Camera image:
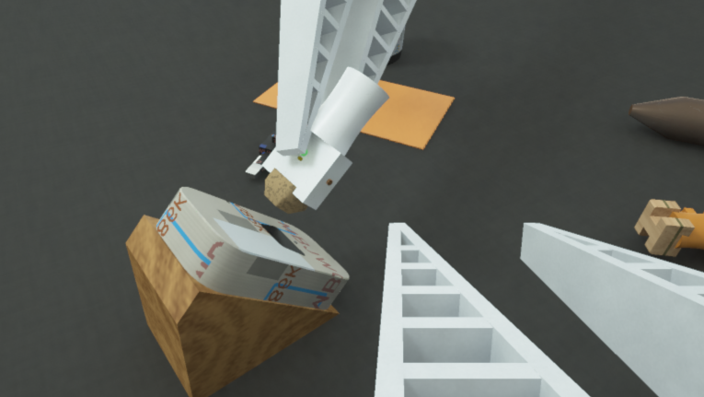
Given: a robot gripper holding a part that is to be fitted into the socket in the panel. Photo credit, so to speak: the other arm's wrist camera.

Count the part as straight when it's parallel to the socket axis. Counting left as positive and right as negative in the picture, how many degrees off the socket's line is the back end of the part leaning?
-3°

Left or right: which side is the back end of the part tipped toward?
Right

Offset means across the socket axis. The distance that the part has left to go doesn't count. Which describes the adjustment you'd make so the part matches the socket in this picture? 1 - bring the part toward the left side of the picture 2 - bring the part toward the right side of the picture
2

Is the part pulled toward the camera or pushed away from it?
pushed

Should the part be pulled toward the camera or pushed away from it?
pulled

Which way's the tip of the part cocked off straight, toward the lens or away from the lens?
Toward
